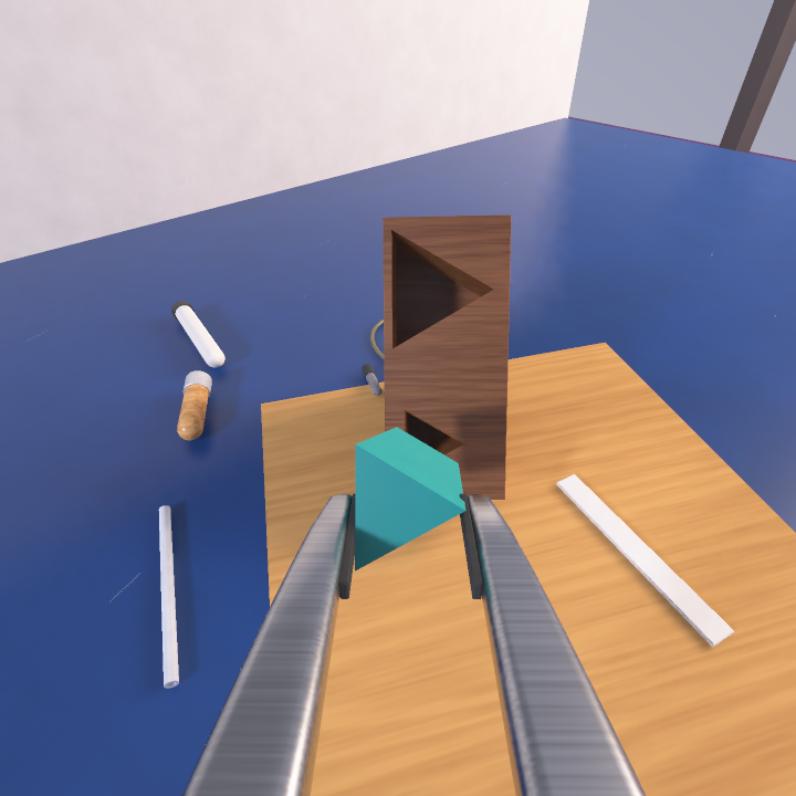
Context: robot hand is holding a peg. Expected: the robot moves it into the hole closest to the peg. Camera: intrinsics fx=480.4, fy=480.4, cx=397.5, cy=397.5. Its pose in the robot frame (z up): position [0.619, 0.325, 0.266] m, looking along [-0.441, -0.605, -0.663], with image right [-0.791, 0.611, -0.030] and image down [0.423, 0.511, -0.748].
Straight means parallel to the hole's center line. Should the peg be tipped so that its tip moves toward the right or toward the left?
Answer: Its tip should move toward the left.
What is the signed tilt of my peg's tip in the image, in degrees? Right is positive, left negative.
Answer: 4°
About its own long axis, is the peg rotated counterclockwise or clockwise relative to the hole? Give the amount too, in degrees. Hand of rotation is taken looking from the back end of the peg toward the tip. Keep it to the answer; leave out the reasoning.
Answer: 0°
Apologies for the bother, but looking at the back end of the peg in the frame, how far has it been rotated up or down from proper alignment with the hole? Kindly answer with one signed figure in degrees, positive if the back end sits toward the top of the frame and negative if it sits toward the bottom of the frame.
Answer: +8°
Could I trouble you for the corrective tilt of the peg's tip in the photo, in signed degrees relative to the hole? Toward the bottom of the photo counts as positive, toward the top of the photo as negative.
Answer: -8°
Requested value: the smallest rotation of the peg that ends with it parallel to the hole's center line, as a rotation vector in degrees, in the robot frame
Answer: [-7, 4, 3]
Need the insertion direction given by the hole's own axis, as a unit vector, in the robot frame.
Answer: [-0.53, -0.64, -0.57]
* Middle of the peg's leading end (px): [417, 462]
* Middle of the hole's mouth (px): [425, 444]
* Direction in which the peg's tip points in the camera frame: [0.11, 0.01, 0.99]
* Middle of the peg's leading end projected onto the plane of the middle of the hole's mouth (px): [417, 444]
